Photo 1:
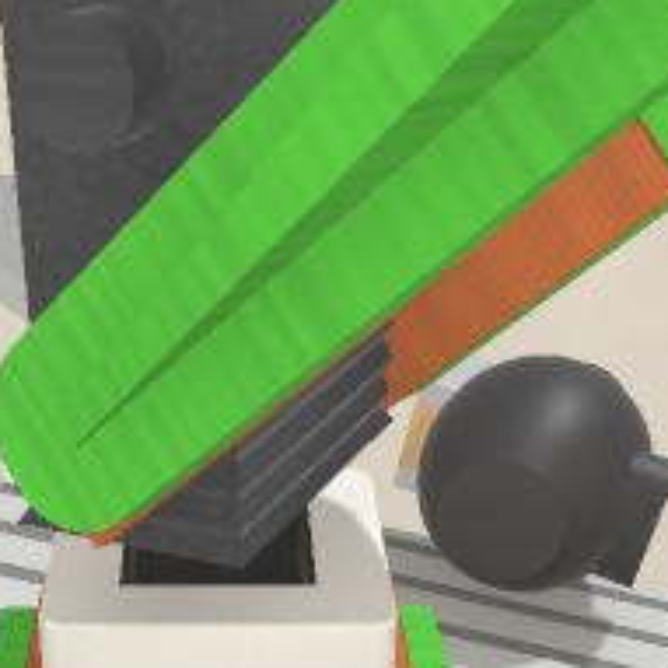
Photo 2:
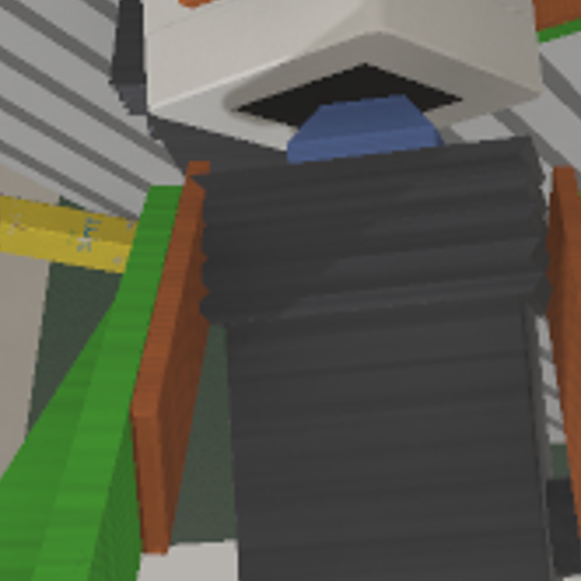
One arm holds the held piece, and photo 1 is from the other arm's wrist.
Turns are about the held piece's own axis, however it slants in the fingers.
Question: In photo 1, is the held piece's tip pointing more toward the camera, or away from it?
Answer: away
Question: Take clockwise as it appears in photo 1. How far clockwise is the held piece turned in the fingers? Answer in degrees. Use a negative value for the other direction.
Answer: -10
